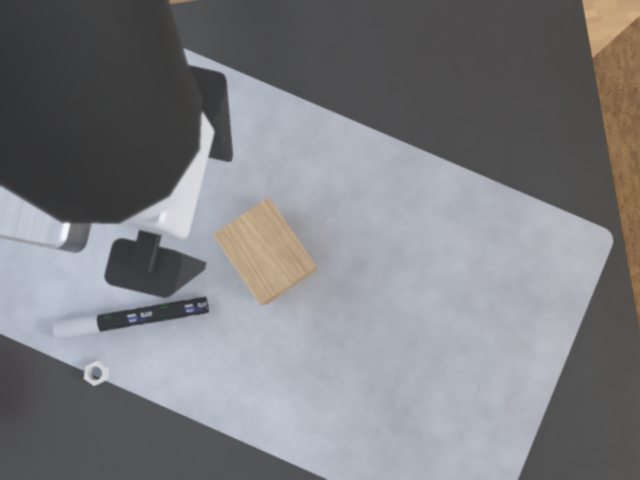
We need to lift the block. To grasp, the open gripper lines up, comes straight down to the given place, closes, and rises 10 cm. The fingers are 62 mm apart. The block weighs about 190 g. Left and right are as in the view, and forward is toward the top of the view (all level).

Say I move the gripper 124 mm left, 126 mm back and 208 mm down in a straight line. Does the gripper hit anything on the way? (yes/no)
no
